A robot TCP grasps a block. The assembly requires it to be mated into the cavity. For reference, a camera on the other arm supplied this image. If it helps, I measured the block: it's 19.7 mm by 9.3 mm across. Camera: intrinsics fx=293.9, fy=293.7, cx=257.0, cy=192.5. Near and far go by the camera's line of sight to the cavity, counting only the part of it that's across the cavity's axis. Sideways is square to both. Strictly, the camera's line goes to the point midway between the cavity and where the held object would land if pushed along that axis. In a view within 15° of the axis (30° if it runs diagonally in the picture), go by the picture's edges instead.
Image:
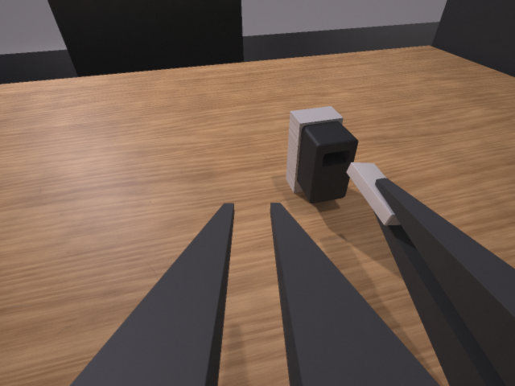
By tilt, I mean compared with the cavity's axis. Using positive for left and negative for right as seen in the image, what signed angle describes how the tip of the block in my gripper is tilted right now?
-2.8°
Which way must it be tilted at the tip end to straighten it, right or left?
left
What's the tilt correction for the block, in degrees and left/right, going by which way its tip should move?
2.8° left
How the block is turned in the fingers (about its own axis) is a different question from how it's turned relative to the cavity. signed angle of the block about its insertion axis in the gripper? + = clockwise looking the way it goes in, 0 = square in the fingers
+14.3°
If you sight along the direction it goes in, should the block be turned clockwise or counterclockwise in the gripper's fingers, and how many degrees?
Counterclockwise, 14.3 degrees
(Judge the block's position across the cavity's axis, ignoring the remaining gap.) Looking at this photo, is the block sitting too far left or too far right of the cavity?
It's sitting too far right.
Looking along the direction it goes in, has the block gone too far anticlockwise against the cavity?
No
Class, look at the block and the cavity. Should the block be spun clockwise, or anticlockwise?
anticlockwise
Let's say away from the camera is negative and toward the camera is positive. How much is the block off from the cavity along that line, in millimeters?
+6.2 mm
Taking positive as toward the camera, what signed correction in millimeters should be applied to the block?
-6.2 mm
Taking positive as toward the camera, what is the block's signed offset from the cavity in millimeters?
+6.2 mm
